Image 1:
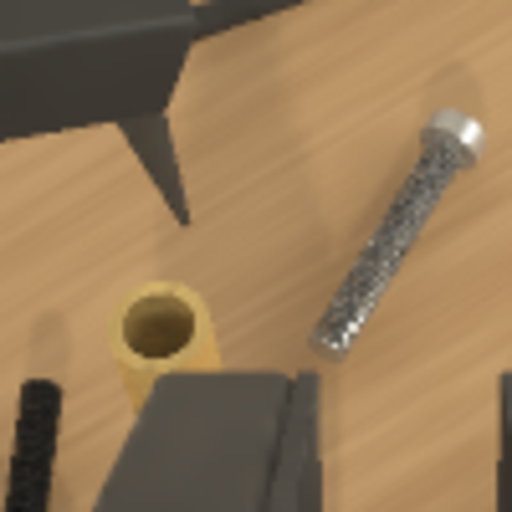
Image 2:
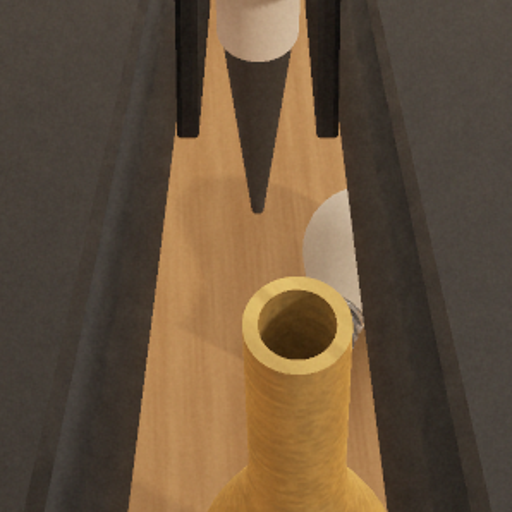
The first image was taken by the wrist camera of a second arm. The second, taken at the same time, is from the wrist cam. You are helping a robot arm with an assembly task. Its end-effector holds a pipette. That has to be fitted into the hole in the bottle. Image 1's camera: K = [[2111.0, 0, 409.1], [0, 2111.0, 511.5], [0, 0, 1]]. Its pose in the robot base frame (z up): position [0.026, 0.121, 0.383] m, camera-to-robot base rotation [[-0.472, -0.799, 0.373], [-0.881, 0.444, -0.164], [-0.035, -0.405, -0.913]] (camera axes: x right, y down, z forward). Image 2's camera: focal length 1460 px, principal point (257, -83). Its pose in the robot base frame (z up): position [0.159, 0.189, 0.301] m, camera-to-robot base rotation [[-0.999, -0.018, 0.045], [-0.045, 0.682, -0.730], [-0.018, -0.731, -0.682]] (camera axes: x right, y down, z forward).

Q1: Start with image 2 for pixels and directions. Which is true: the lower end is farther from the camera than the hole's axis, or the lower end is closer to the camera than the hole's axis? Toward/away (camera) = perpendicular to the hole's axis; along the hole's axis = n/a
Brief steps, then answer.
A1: Image 2: lower end at (257, 208), hole at (297, 324)
Image 1: lower end at (185, 221), hole at (158, 326)
Let g be the gap along the axis, d the offset away from image 2's camera, and s the offset to the right in image 2
s ≈ -4.5 mm
In image 2 it looks 13.1 mm out along the axis: 0.52 g + 0.85 d + 0.02 s = 13.1
In image 1 it looks 6.8 mm across the axis (right is positive): 0.97 d + 0.24 s = 6.8
Solving: g = 12.1 mm, d = 8.1 mm
Answer: farther
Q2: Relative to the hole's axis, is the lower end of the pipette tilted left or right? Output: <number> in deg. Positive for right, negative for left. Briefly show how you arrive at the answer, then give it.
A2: Lower end at (257, 208)
30 mm back along its center line: (257, 57)
If it were straight, that would be at (252, 37)
The difference has a component of 5.0 px right
At about 9.66 px/mm, that's 5.0 / 9.66 = 0.5 mm
Its top leans asin(0.5 / 30) = 1° that way, so its lower end points left
Answer: -1
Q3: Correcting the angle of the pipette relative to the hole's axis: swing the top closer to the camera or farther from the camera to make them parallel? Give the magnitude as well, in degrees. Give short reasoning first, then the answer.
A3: Lower end at (257, 208)
30 mm back along its center line: (257, 57)
If it were straight, that would be at (252, 37)
The difference has a component of 18.7 px closer to the camera
At about 7.22 px/mm, that's 18.7 / 7.22 = 2.6 mm
Its top leans asin(2.6 / 30) = 5° that way, so its lower end points farther from the camera
Answer: farther, 5°
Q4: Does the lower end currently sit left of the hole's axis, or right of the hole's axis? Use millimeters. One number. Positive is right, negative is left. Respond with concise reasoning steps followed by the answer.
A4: Lower end at (257, 208), hole at (297, 324)
Gap along the axis ≈ 12.0 mm
Pushed straight in, it lands at (259, 266)
Its miss has a component of 37.2 px left
Scale that way ≈ 8.21 px/mm
Offset = 37.2 / 8.21 = 4.5 mm
Answer: -4.5
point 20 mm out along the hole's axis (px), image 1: (134, 244)
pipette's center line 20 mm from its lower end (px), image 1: (150, 139)
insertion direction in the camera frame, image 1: [0.03, 0.41, 0.91]
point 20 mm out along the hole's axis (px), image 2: (297, 226)
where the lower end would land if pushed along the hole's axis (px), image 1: (197, 270)
